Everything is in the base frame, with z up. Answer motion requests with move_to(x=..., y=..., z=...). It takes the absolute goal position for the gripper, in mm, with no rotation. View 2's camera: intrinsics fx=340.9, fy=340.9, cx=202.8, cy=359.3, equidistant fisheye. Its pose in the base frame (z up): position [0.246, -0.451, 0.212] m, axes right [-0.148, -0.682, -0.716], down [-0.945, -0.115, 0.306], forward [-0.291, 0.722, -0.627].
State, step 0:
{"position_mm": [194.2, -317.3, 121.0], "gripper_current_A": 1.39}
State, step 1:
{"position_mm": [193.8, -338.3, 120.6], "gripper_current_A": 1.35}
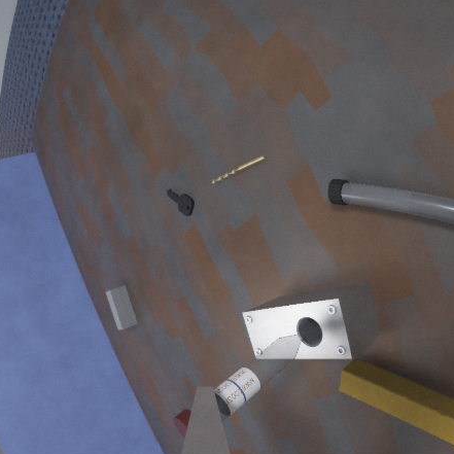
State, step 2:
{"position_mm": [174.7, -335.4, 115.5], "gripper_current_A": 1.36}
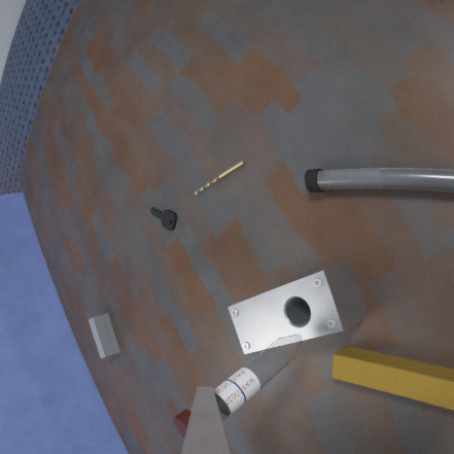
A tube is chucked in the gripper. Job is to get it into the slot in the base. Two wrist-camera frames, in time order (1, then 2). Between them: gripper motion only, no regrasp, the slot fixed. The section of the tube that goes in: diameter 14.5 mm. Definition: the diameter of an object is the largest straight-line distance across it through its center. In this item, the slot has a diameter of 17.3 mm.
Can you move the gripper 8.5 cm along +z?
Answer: move_to(x=174.7, y=-335.4, z=200.5)
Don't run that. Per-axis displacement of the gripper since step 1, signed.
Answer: [-19.1, 2.9, -5.1]
